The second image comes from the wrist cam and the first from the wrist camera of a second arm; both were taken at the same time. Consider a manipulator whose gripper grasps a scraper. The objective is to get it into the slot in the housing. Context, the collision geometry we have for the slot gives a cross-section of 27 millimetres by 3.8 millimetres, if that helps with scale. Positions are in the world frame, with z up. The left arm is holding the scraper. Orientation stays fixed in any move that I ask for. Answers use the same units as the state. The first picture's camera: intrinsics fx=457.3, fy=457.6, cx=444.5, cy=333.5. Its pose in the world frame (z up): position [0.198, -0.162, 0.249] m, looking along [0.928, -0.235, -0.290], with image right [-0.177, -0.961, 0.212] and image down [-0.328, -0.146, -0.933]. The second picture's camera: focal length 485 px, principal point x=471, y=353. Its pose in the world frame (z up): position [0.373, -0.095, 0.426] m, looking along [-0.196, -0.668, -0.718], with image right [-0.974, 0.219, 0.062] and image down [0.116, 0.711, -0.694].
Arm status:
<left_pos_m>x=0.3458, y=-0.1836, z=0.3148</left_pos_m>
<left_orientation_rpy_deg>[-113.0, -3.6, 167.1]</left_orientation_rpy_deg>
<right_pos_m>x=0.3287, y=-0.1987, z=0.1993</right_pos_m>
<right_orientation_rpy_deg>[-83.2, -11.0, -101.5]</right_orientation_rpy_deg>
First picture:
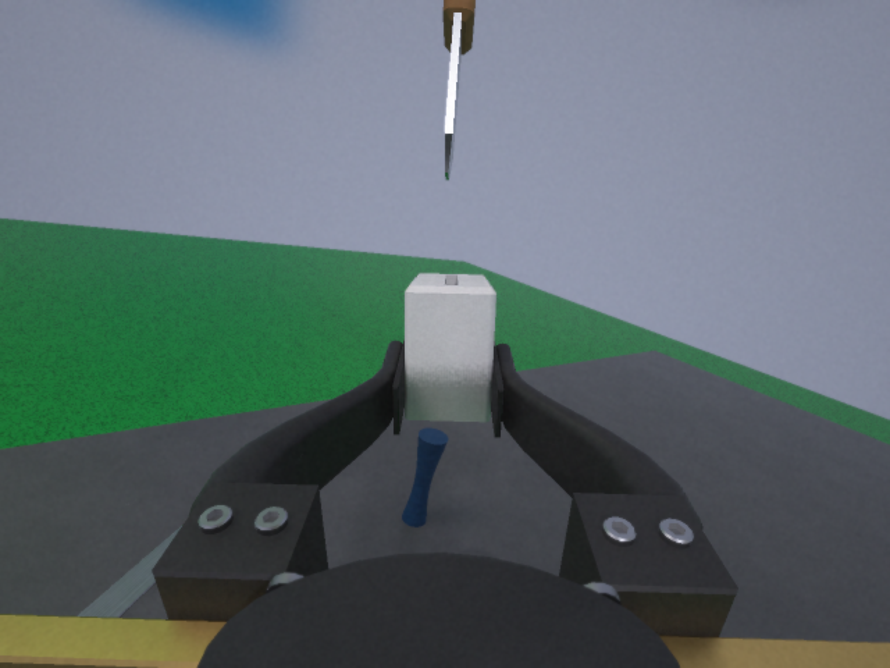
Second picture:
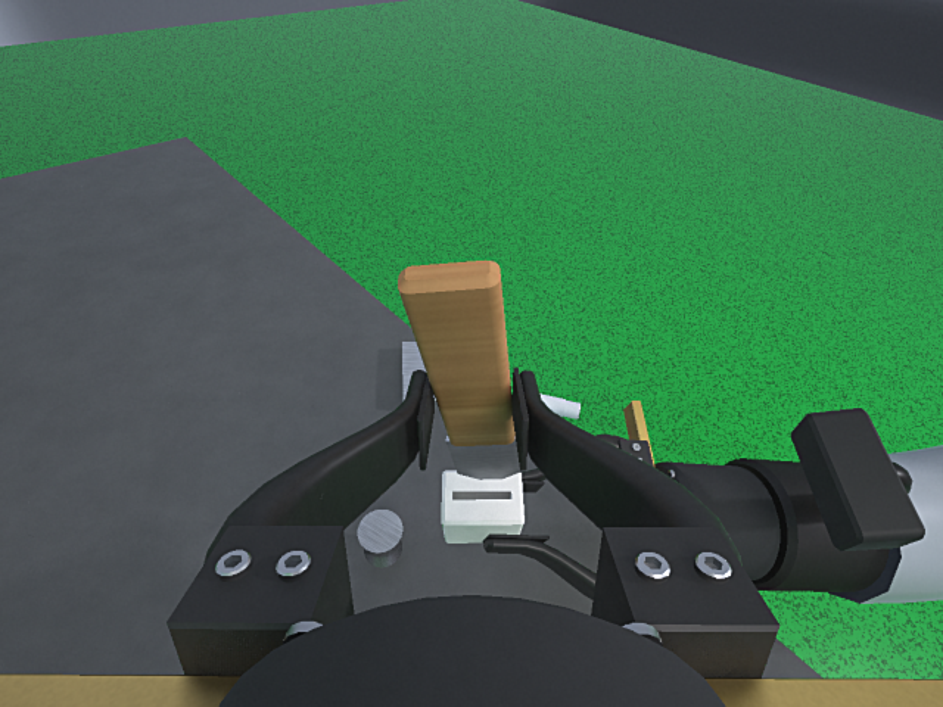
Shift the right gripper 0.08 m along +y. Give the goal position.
x=0.3287, y=-0.1187, z=0.1993
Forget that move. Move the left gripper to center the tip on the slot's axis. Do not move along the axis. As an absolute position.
x=0.3487, y=-0.1863, z=0.3150
